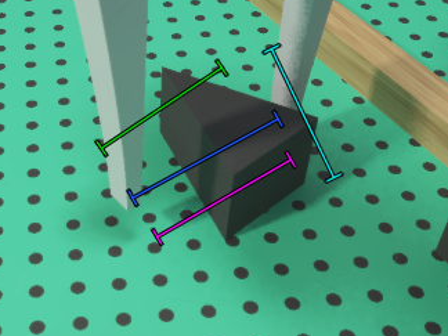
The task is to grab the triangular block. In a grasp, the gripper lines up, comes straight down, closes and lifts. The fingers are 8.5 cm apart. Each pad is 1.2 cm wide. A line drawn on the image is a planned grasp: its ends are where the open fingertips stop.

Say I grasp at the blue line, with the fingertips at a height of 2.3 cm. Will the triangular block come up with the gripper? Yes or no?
Yes
